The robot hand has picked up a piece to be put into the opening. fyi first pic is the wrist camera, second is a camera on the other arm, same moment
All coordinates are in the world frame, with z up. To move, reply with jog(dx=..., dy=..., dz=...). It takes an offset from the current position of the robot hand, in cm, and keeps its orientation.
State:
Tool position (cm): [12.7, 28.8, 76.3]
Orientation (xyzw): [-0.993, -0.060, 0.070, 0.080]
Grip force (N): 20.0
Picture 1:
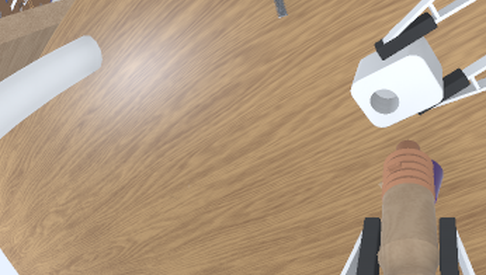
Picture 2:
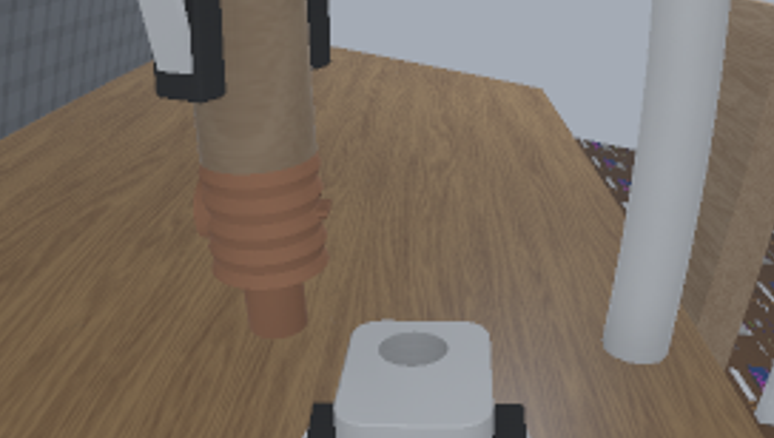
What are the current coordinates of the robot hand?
[12.7, 28.8, 76.3]
